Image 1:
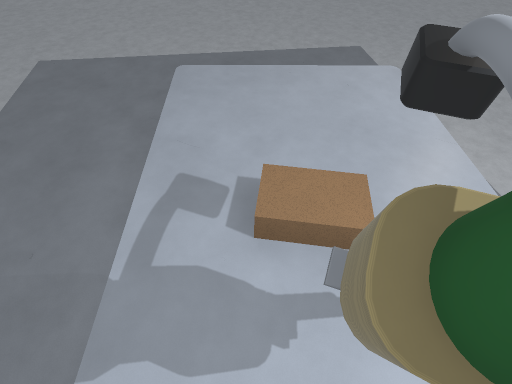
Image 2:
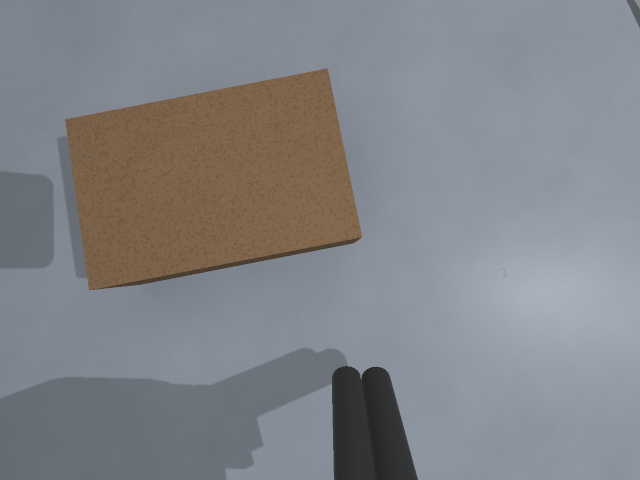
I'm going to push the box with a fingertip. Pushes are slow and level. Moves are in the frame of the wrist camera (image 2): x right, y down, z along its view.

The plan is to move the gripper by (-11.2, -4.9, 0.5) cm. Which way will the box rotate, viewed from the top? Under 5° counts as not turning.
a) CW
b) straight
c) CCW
a

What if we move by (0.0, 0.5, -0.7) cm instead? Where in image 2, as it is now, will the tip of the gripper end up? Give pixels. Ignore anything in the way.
(362, 400)

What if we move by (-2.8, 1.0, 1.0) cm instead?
(293, 394)
